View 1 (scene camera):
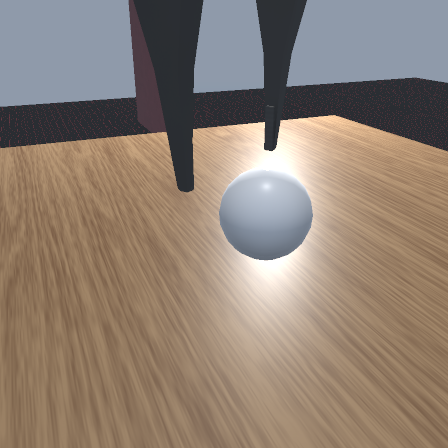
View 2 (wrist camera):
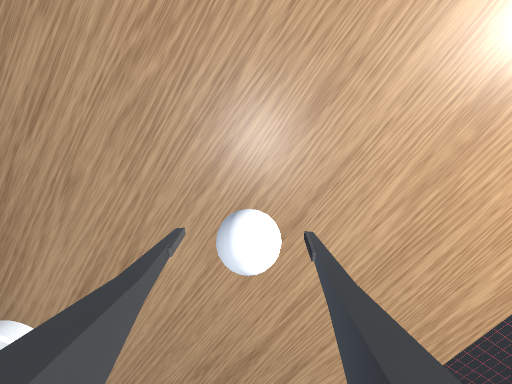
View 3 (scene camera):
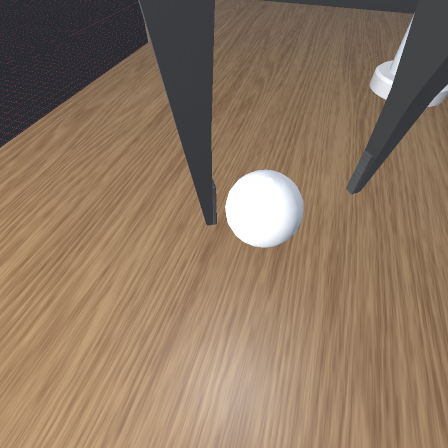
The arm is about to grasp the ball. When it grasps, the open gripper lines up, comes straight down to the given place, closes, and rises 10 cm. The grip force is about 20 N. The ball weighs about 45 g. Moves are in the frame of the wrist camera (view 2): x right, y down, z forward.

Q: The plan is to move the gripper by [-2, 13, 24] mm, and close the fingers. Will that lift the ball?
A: Yes

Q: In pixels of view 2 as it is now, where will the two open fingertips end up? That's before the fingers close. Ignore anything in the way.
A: [191, 243] and [295, 246]

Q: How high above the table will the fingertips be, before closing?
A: 32 mm

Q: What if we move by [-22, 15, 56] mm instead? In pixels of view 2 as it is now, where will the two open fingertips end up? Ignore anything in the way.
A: [178, 237] and [267, 240]

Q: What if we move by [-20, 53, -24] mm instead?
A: [138, 327] and [277, 332]

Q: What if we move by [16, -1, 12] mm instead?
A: [212, 226] and [322, 229]

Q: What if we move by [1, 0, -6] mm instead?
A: [184, 232] and [307, 236]

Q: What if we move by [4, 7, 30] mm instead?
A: [201, 233] and [302, 236]

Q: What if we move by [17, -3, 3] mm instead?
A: [211, 226] and [327, 229]

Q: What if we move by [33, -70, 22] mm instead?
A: [235, 137] and [340, 139]
